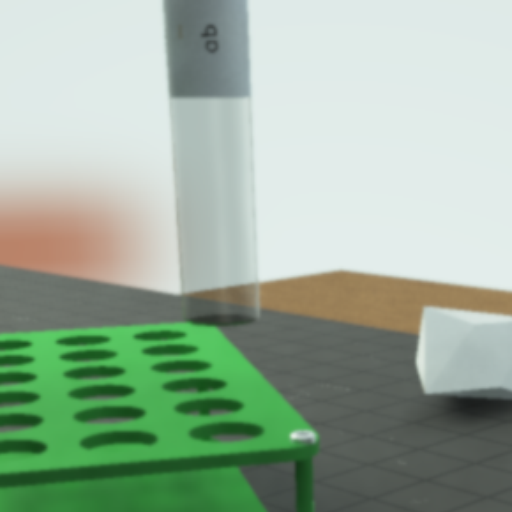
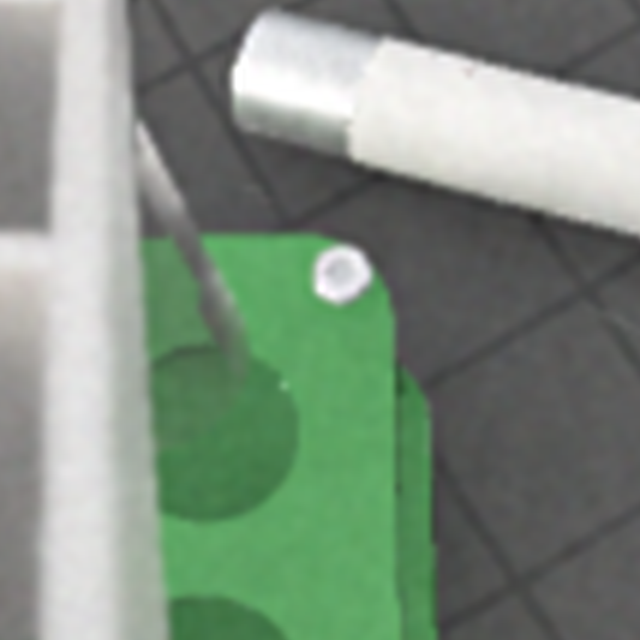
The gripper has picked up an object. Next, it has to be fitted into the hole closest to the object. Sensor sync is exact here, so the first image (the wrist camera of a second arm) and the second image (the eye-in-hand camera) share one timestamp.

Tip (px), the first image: [221, 320]
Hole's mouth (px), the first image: [226, 431]
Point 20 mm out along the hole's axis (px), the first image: [222, 360]
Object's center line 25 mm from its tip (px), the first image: [216, 222]
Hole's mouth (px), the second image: [205, 431]
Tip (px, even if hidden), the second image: [149, 355]
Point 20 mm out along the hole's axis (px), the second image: [170, 386]
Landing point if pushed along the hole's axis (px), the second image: [205, 428]
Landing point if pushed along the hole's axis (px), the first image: [227, 431]
